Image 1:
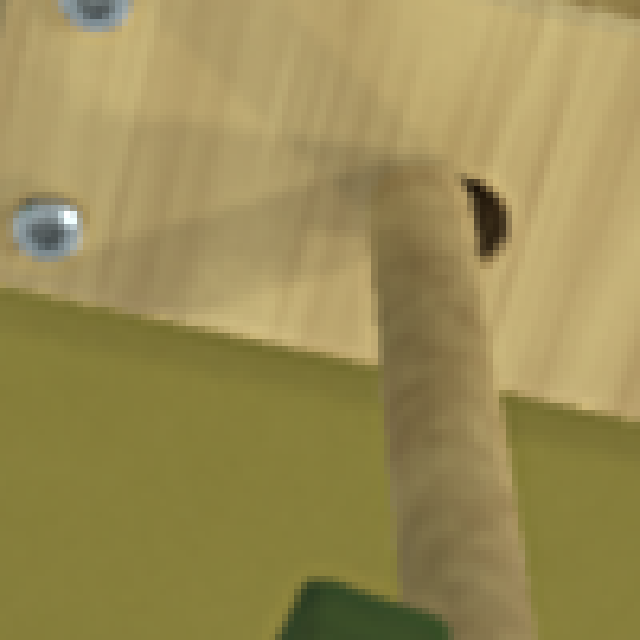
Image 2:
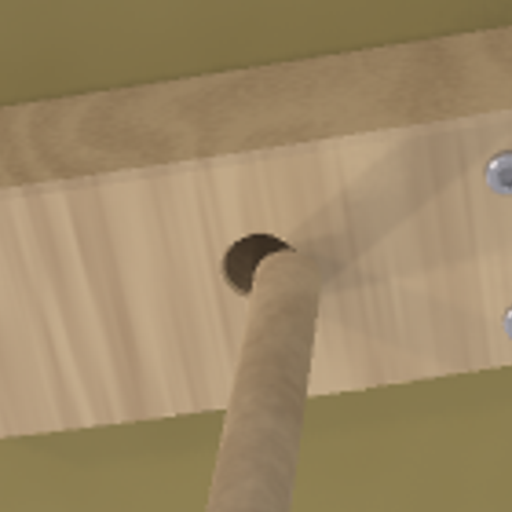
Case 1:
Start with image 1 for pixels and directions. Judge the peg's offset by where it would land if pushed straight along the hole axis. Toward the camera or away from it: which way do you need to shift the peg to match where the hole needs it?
Away
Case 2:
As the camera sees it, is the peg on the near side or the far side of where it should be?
the near side
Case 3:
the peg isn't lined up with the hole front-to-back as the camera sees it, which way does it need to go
back, away from the camera
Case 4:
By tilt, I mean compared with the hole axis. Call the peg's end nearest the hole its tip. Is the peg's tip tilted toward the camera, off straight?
Yes.
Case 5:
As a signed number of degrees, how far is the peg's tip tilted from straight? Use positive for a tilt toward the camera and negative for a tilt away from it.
+2°
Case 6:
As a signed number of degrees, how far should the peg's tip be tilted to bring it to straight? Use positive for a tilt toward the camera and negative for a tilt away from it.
-2°
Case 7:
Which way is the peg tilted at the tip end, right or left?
Left
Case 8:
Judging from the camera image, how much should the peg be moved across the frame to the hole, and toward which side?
2.1 mm toward the right
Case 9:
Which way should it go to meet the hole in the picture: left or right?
Right
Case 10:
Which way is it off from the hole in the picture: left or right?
Left
